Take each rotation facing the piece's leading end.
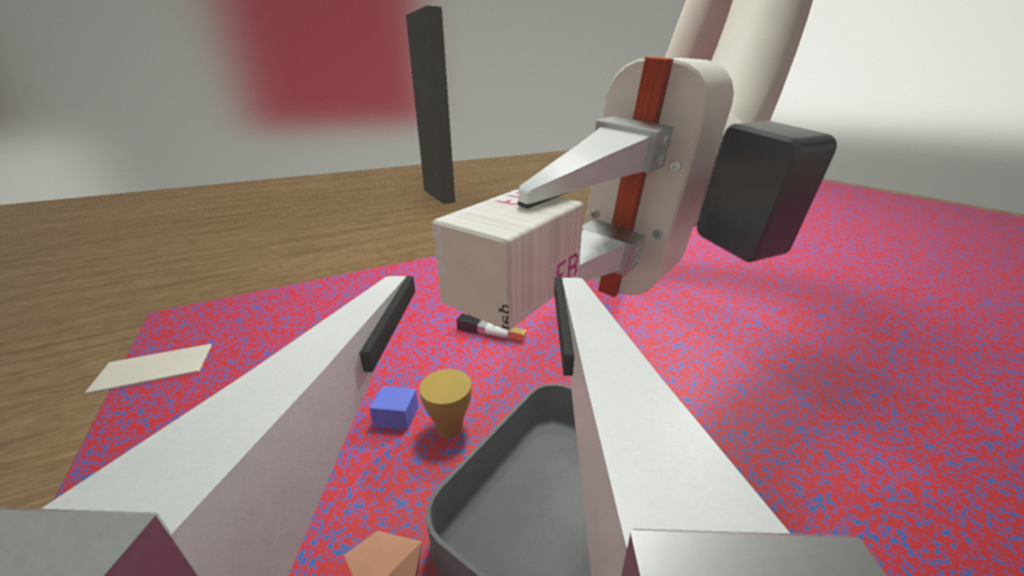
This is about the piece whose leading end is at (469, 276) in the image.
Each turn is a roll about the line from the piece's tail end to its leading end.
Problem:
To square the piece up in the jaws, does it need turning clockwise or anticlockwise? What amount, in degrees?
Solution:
5° clockwise
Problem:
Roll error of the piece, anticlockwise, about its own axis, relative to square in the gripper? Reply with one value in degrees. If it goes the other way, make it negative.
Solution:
5
